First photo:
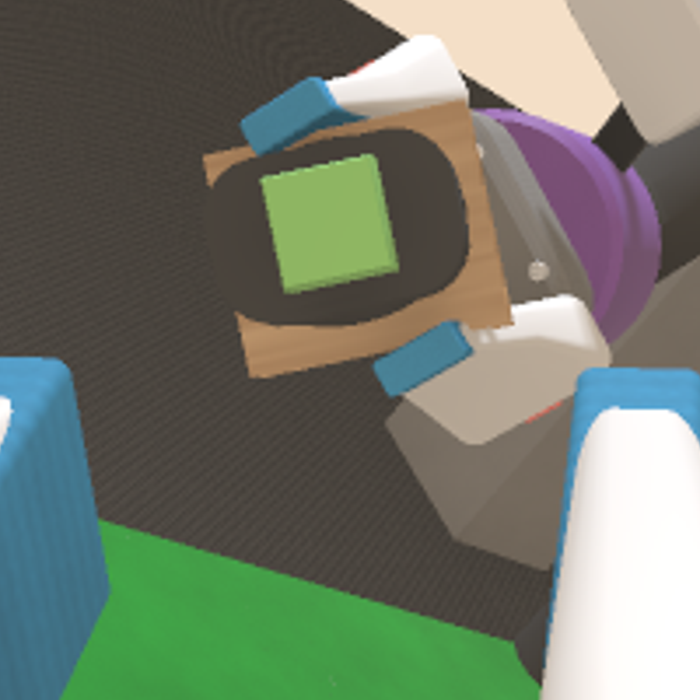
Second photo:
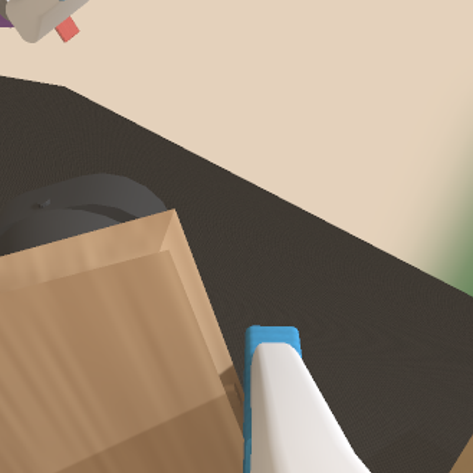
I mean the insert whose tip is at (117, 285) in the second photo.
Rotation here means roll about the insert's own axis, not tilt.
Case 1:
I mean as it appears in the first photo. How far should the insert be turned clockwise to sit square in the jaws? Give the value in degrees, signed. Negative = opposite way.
-17
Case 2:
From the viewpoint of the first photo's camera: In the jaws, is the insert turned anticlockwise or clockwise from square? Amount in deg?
clockwise, 17 deg
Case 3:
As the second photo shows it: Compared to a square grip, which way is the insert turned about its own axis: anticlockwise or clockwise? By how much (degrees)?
anticlockwise, 17 deg
